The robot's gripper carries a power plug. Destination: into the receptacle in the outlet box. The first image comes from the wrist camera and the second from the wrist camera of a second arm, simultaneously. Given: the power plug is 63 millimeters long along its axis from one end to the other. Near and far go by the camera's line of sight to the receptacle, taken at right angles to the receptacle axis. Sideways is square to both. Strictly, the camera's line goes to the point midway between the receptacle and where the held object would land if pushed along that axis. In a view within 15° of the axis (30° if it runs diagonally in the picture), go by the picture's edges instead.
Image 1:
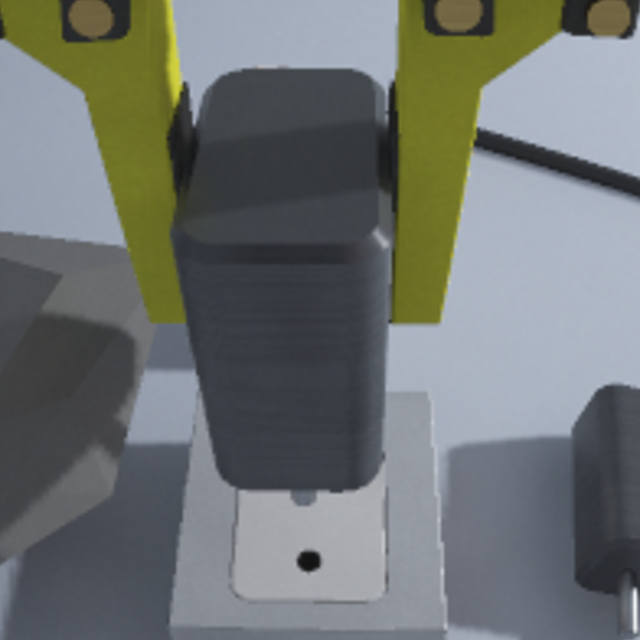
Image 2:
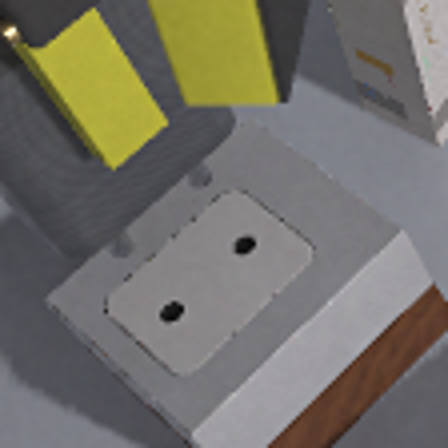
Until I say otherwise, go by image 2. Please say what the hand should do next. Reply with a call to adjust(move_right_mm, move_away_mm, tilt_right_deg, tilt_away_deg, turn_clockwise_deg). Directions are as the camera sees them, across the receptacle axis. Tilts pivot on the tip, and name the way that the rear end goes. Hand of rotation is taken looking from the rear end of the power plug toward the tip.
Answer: adjust(-0.2, 0.0, 0, 0, 0)
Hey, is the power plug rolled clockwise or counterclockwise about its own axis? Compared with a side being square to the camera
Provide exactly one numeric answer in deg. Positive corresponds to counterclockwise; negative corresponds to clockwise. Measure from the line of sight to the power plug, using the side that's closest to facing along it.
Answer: 11
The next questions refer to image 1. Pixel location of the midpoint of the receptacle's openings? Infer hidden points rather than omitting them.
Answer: (310, 517)
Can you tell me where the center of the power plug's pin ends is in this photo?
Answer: (306, 450)
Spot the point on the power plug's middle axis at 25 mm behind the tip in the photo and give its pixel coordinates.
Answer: (299, 355)
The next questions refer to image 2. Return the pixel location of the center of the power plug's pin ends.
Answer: (163, 215)
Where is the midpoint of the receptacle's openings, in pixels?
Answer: (208, 278)
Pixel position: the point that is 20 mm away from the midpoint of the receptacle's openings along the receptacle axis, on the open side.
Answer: (169, 223)
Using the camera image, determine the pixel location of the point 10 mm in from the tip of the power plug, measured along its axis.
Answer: (142, 185)
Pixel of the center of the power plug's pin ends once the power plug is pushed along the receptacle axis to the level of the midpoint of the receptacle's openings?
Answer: (209, 277)
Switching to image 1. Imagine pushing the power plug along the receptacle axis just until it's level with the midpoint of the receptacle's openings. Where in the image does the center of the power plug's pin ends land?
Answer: (310, 516)
